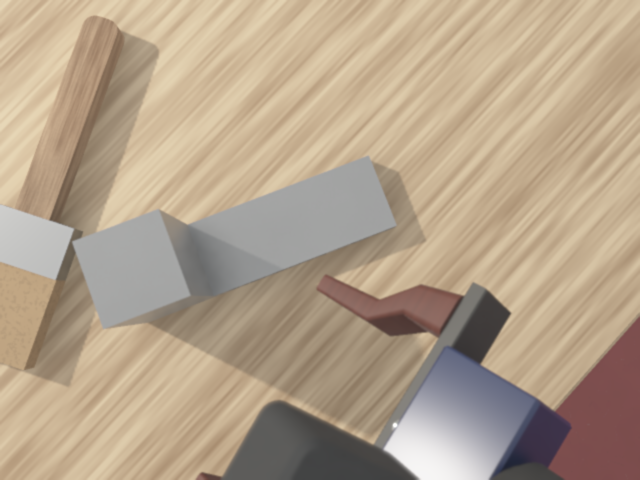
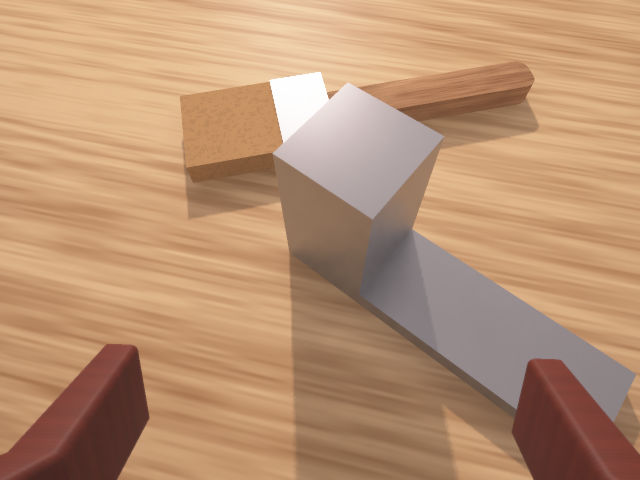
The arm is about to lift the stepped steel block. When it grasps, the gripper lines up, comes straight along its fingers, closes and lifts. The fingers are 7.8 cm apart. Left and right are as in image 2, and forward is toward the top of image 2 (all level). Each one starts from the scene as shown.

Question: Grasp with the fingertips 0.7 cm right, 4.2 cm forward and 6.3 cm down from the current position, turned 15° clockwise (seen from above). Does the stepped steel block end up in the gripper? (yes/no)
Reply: no

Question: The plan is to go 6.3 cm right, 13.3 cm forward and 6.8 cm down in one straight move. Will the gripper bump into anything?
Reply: Yes.

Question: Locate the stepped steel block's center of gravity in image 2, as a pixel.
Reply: (390, 240)

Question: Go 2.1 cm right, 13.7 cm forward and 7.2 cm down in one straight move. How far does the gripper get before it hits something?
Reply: About 10.1 cm

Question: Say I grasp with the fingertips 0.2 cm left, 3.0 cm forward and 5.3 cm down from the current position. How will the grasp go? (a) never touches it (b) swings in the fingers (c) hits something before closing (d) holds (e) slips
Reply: a

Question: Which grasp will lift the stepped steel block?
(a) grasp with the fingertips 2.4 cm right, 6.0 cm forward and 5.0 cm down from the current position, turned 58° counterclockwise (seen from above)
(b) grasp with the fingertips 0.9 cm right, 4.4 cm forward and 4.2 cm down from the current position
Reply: (a)

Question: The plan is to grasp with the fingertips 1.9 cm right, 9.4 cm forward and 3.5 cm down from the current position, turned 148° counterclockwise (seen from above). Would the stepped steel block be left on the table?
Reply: Yes.

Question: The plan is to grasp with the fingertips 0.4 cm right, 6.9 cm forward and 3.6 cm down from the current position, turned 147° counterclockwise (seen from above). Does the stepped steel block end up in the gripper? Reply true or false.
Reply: true

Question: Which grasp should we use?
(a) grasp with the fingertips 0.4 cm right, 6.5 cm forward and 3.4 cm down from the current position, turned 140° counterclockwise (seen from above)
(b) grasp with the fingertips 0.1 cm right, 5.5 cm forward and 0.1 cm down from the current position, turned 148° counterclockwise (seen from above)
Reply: (a)

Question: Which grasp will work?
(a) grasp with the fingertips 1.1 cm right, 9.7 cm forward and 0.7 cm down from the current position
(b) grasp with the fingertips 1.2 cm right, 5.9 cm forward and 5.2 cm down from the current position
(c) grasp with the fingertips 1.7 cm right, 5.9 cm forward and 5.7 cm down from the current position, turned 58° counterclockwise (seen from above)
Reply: (c)

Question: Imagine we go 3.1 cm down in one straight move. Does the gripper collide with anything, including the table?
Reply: No
